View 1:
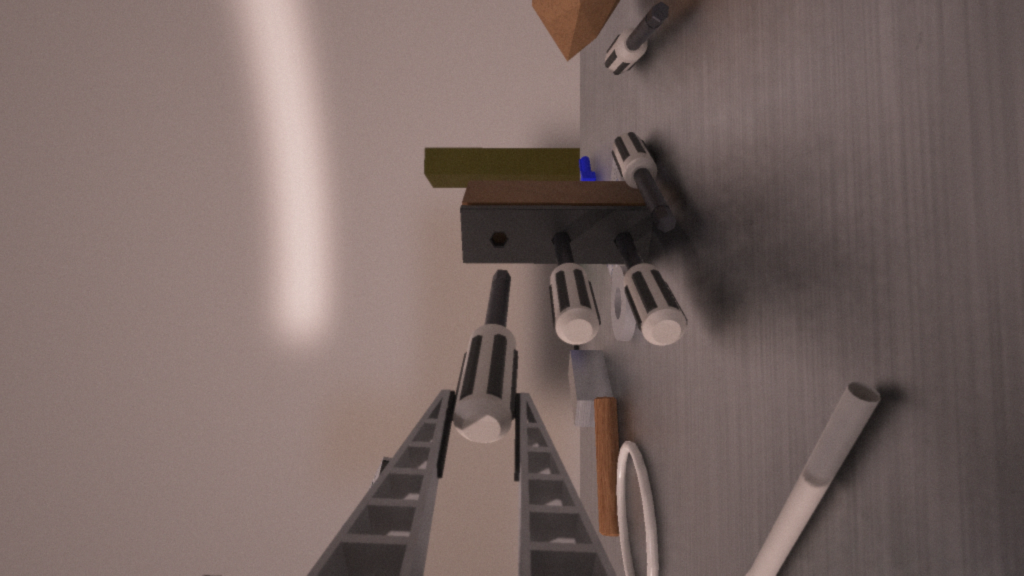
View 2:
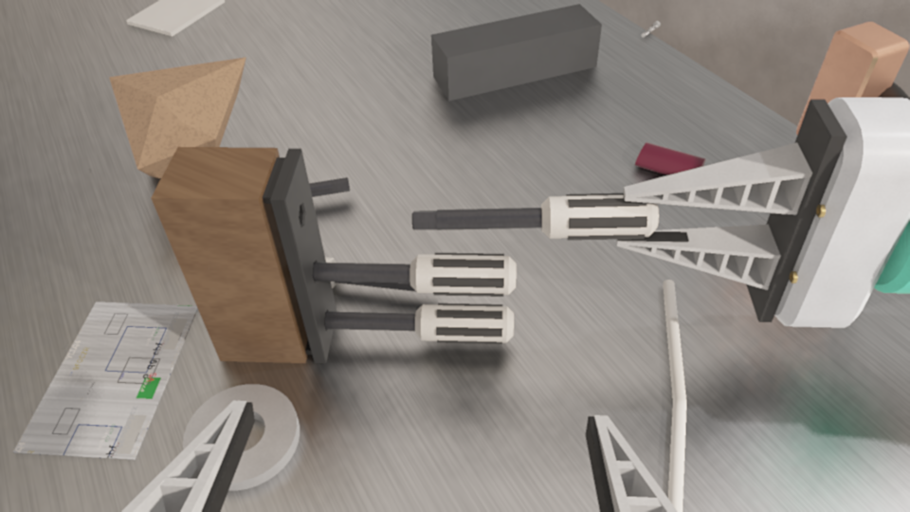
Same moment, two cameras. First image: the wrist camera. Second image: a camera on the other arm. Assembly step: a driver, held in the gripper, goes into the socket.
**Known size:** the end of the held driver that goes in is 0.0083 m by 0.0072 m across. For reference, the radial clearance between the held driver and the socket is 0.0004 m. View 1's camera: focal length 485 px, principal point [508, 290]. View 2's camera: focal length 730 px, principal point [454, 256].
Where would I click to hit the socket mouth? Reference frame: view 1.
[499, 239]
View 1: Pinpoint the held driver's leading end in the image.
[502, 276]
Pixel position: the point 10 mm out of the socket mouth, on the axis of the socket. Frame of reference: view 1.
[498, 247]
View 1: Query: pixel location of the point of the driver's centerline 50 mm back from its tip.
[493, 336]
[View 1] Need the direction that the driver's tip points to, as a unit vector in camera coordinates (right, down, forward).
[0.05, -0.46, 0.89]
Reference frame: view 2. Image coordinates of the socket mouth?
[302, 215]
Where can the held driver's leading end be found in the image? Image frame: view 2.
[412, 220]
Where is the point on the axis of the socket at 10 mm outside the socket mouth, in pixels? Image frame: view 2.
[326, 215]
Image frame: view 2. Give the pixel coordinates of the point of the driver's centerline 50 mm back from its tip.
[536, 217]
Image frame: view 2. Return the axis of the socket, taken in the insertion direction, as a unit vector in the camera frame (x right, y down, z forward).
[-1.00, -0.02, 0.06]
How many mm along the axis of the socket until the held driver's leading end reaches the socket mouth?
45 mm
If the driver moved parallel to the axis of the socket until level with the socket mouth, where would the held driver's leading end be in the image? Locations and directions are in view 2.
[304, 218]
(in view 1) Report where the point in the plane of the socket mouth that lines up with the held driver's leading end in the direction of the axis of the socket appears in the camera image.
[504, 238]
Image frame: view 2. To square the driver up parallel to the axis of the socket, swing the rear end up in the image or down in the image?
Down
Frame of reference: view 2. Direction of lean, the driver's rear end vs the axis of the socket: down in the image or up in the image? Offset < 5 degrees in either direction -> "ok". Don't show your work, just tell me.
ok
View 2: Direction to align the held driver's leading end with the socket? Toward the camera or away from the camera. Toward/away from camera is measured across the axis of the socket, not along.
Toward
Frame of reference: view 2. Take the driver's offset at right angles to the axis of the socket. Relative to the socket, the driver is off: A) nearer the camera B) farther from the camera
B
